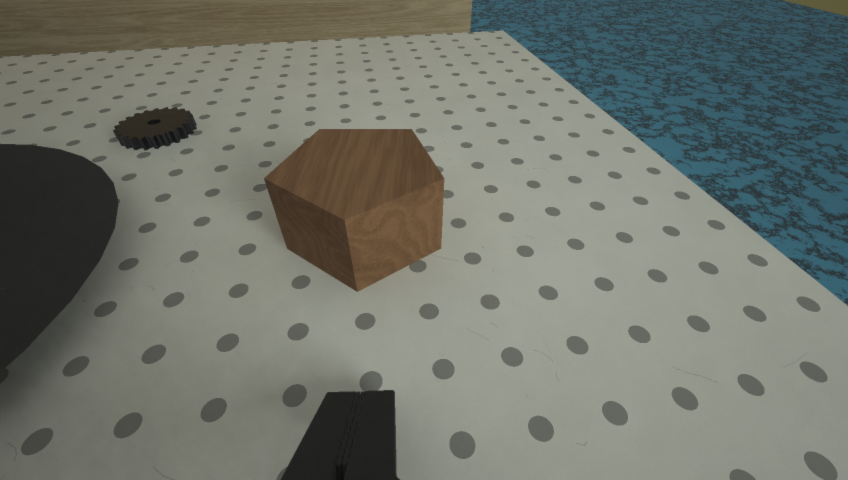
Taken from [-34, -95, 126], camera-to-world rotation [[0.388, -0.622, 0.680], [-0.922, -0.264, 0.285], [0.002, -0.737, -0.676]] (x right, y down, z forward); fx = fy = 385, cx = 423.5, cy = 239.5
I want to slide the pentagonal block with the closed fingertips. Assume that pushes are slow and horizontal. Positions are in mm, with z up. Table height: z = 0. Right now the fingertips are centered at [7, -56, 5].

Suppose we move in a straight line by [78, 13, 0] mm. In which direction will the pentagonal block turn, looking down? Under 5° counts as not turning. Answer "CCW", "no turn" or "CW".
CCW

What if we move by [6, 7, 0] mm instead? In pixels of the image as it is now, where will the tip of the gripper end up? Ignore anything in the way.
[350, 383]

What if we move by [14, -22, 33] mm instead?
[448, 338]

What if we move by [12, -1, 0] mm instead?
[381, 378]
